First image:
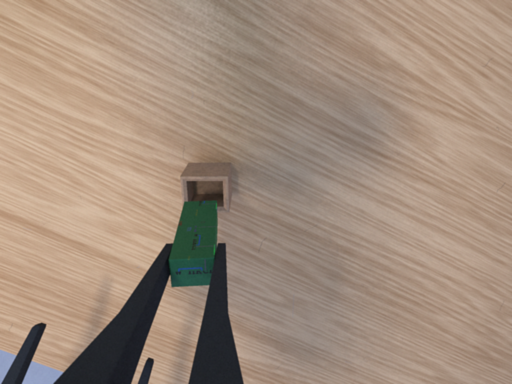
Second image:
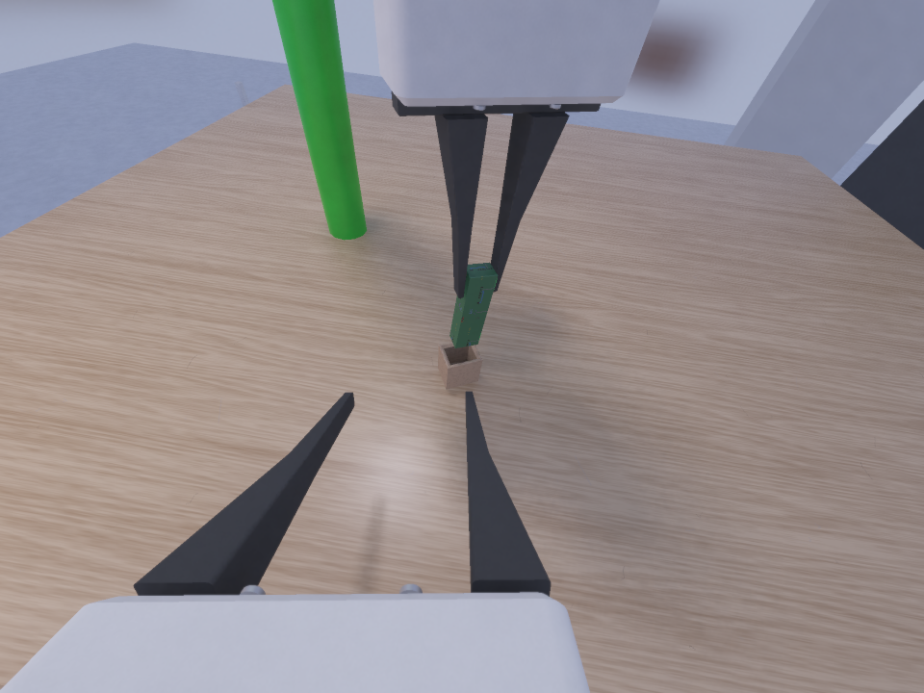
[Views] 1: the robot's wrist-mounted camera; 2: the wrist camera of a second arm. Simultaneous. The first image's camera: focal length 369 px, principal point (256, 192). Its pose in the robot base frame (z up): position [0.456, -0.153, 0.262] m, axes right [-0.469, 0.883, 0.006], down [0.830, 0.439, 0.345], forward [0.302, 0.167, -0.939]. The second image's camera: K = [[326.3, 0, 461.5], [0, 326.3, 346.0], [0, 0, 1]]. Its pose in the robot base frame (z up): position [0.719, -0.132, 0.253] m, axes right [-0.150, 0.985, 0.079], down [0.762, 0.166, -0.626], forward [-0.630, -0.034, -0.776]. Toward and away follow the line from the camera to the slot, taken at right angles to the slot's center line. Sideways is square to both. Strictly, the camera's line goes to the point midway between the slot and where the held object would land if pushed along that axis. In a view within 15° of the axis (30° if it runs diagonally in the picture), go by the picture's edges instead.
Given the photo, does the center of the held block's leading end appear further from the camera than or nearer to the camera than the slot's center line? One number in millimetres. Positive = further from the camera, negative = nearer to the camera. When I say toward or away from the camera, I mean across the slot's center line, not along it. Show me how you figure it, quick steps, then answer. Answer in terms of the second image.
The second image: leading end at (463, 340), slot at (460, 352)
The first image: leading end at (201, 211), slot at (205, 195)
Let g be the gap along the axis, d the offset away from the second image's camera, and s the offset to the right in the second image
s ≈ 1.4 mm
In the second image it looks 9.8 mm out along the axis: 0.62 g + 0.79 d = 9.8
In the first image it looks 10.1 mm out along the axis: 0.37 g - 0.92 d + 0.07 s = 10.1
Solving: g = 19.6 mm, d = -3.0 mm
=> -3.0
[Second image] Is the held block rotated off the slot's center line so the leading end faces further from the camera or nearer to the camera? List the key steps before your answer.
If it were straight, the held block would be seen about 40° from end-on
It's seen about 42° from end-on
Its back end leans 42 - 40 = 2° further from the camera, so its leading end points nearer to the camera
=> nearer
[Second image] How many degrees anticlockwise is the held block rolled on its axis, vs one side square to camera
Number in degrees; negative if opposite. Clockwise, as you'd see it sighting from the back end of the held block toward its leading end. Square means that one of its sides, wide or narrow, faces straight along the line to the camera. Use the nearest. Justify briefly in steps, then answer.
Across its leading end, its midline runs from (452, 342) to (474, 338)
Square to the camera, that would run from (452, 337) to (475, 343)
So it's rolled about 30° anticlockwise
=> +30
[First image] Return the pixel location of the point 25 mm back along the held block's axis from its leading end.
(198, 229)
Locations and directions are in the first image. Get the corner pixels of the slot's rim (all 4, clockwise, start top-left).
(185, 182), (222, 181), (223, 207), (187, 208)
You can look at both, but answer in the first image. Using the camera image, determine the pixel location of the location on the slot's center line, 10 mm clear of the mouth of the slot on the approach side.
(203, 200)
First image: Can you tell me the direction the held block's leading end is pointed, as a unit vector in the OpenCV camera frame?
[-0.08, -0.34, 0.94]
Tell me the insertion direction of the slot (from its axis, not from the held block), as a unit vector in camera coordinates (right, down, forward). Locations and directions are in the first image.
[-0.01, -0.35, 0.94]
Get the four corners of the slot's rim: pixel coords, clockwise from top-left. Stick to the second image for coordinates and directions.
(443, 347), (469, 341), (477, 357), (450, 363)
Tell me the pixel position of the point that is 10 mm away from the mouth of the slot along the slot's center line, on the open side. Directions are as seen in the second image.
(461, 344)
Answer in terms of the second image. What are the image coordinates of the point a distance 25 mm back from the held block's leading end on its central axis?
(468, 318)
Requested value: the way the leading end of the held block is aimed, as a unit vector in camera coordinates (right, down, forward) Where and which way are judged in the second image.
[-0.15, 0.64, 0.75]
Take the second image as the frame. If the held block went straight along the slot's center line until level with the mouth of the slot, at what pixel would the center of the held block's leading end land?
(461, 355)
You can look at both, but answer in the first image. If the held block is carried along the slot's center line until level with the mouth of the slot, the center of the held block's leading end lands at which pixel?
(205, 199)
